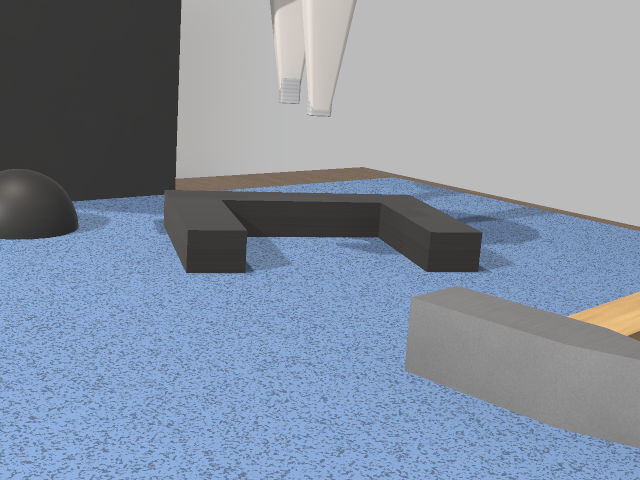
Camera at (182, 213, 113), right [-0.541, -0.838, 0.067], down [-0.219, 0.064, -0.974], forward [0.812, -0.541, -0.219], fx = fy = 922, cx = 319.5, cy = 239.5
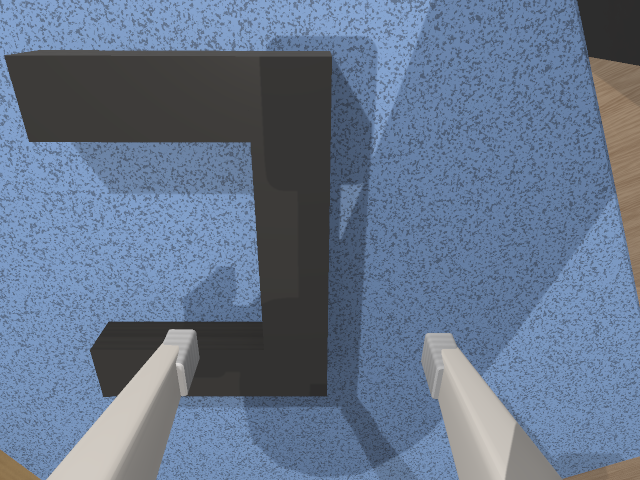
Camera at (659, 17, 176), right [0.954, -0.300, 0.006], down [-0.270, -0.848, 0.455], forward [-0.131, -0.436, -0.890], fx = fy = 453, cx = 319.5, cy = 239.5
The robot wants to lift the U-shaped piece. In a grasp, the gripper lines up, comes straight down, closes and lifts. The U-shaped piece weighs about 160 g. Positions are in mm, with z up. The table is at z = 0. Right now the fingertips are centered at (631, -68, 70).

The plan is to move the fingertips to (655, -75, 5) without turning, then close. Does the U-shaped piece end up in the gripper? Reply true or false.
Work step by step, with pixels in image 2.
Open fingertips: (293, 241) and (450, 243)
Their height above the table: 5 mm
Way in: a finger hits the U-shaped piece at (290, 247).
Answer: false
